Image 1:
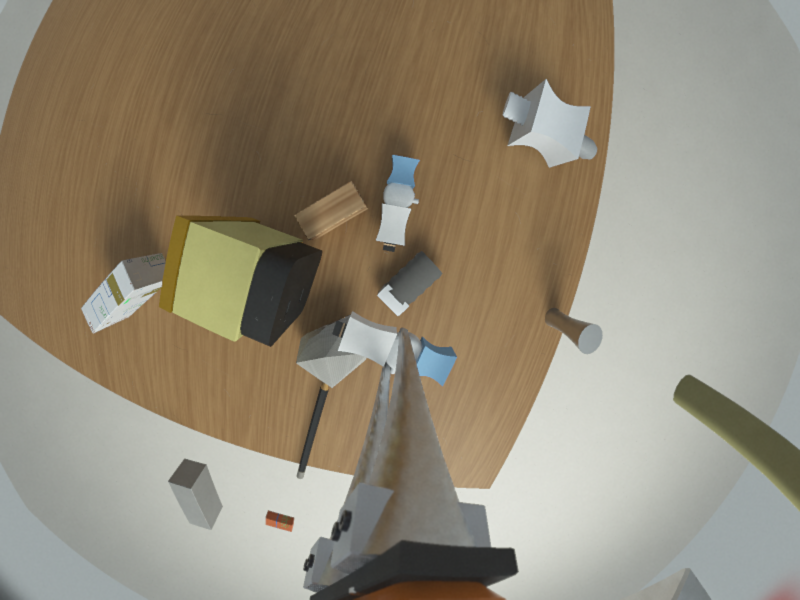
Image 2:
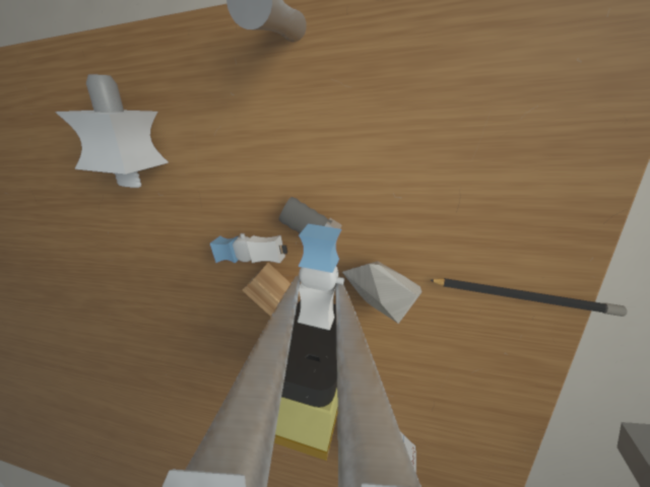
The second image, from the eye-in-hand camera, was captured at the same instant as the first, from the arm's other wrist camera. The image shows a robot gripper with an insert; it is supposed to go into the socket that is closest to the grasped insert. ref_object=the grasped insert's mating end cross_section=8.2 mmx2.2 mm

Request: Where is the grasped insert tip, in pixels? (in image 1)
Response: (334, 326)
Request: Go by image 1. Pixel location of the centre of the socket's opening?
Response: (287, 307)
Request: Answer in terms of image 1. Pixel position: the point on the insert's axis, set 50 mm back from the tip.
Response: (423, 358)
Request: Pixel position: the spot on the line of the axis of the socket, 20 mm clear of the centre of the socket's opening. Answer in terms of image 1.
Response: (322, 321)
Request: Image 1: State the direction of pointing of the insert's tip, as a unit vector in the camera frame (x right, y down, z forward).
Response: [-0.93, -0.35, -0.13]
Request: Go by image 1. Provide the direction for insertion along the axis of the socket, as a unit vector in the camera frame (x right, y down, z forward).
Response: [-0.93, -0.35, -0.13]
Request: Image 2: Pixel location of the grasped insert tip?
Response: (315, 326)
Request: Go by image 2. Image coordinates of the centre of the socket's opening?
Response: (313, 357)
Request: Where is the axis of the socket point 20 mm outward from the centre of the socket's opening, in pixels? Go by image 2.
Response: (314, 334)
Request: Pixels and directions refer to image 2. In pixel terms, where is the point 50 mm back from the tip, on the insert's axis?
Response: (319, 256)
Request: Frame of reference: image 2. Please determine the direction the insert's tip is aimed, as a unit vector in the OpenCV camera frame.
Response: [-0.05, 0.89, 0.45]
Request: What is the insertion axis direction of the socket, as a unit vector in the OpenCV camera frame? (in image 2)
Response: [-0.06, 0.89, 0.44]
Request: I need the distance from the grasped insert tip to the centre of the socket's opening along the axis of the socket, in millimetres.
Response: 26.7 mm
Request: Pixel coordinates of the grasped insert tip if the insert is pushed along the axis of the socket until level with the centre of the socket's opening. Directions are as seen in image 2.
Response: (313, 357)
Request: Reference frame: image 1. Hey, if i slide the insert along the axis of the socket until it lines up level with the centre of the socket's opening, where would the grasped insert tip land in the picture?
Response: (287, 308)
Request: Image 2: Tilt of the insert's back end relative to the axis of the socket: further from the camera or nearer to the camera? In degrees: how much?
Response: 0 degrees
